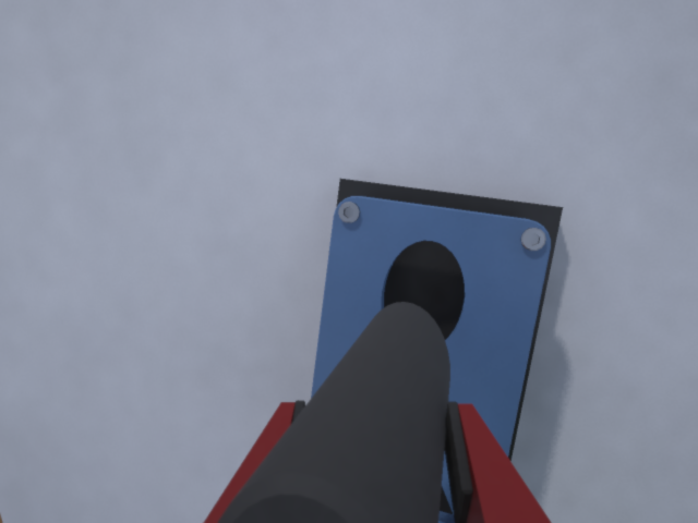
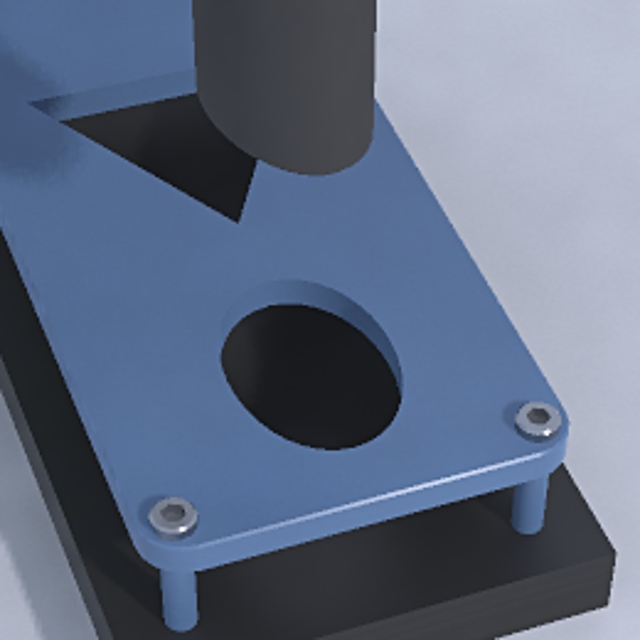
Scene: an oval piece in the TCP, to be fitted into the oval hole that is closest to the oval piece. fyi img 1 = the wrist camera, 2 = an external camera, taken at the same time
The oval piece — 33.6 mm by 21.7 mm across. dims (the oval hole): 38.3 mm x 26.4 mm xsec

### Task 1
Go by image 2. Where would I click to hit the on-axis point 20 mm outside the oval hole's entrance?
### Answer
(309,262)
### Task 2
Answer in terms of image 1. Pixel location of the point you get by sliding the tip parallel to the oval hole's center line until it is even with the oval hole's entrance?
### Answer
(420,324)
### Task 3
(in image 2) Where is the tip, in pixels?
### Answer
(283,108)
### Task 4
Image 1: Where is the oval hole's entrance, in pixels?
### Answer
(421,299)
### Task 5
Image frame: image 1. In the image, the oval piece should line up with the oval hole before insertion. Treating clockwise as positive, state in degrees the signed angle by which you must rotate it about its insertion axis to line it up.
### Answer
+8°
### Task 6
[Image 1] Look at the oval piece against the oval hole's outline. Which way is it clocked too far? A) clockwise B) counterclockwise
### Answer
B
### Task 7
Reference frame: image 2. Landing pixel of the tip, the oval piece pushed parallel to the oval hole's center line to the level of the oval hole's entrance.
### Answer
(287,327)
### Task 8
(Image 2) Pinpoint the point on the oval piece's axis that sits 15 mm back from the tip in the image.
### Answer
(282,17)
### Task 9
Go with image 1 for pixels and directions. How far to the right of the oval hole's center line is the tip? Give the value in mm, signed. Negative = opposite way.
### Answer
0
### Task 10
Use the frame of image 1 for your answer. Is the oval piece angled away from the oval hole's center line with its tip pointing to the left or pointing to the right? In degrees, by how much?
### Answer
0 deg
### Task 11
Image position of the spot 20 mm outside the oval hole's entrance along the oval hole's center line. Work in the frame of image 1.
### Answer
(415,314)
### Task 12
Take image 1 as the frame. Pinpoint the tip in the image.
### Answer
(403,370)
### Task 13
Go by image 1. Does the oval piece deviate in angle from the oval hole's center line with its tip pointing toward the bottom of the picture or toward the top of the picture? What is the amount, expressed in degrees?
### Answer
0 deg
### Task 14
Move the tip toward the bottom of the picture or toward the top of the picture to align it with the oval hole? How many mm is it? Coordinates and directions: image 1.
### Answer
up, 8 mm
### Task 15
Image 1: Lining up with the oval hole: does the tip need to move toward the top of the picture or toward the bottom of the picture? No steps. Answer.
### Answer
up
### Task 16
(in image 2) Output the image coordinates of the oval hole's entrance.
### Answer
(310,361)
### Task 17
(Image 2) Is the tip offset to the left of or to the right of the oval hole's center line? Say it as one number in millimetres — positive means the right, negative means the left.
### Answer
-3
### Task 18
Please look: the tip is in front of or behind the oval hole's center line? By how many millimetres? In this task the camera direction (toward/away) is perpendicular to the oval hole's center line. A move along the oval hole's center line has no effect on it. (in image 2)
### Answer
behind, 8 mm
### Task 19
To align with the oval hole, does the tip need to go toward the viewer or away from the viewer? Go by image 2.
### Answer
toward
